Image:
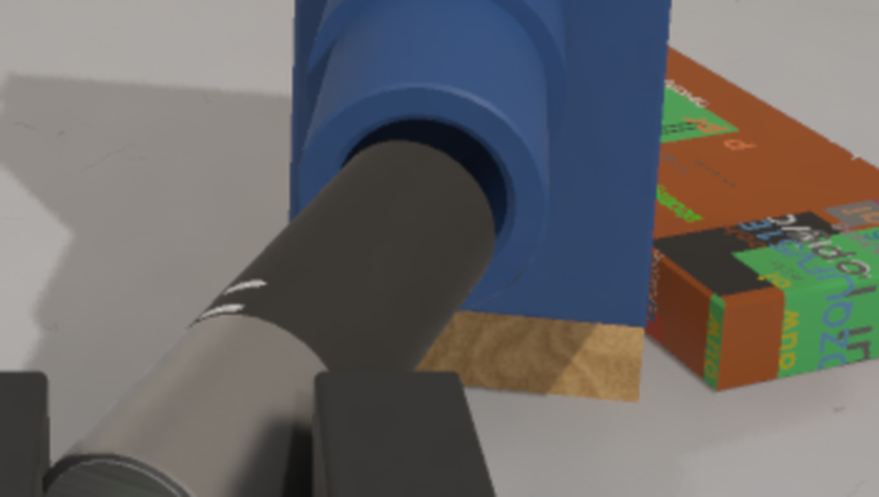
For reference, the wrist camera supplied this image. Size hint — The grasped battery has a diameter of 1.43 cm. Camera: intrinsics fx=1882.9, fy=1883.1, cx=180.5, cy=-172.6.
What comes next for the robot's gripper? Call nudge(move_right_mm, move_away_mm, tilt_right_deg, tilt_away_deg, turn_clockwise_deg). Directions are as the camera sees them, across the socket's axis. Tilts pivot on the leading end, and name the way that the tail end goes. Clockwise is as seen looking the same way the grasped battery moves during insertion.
nudge(0.3, 3.3, 17, -3, 0)
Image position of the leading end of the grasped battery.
[414, 219]
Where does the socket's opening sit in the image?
[420, 201]
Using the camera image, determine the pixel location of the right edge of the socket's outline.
[506, 215]
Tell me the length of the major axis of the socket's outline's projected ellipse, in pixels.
173 px
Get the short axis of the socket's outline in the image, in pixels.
156 px
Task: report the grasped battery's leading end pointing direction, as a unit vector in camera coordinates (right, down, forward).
[0.45, -0.23, 0.86]
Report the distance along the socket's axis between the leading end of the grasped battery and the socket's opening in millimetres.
10.4 mm
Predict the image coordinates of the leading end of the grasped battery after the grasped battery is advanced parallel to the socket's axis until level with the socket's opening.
[421, 167]
